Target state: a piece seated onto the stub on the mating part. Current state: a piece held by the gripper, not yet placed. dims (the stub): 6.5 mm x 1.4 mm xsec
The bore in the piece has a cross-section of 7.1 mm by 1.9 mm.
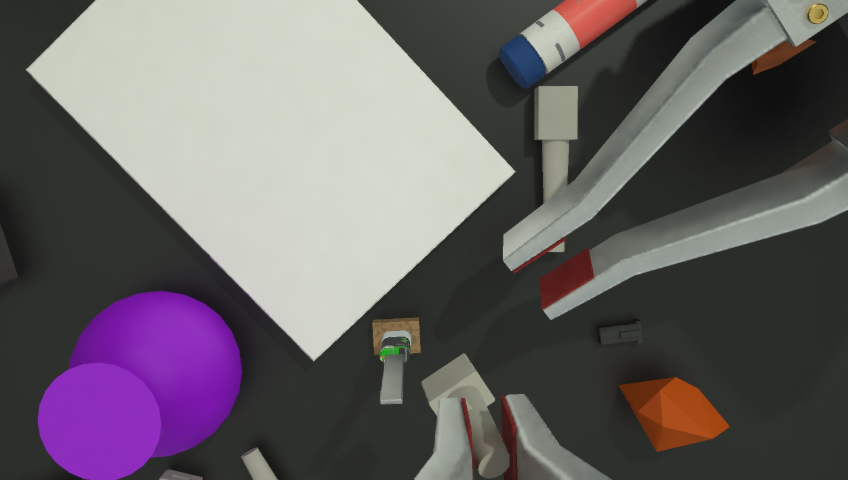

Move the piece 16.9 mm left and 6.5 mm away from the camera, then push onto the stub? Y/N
No. Tilt the piece's back end 5° left, pivoting on its leading end. Roll it 30° clockwise, as seen from its back end. Then make that move, and guide it straight on.

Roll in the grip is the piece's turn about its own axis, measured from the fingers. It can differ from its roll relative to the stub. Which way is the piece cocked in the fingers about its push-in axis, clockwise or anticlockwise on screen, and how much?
anticlockwise, 30°

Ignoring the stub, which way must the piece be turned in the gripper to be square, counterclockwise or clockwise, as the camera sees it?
It must be turned clockwise in the gripper.

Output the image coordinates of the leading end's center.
(451, 380)

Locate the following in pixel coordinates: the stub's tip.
(390, 402)

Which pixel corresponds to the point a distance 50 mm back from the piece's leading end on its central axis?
(485, 445)

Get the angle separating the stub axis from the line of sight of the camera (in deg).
17°

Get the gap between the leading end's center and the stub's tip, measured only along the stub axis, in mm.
3.5 mm

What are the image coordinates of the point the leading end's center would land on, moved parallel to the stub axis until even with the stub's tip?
(450, 377)
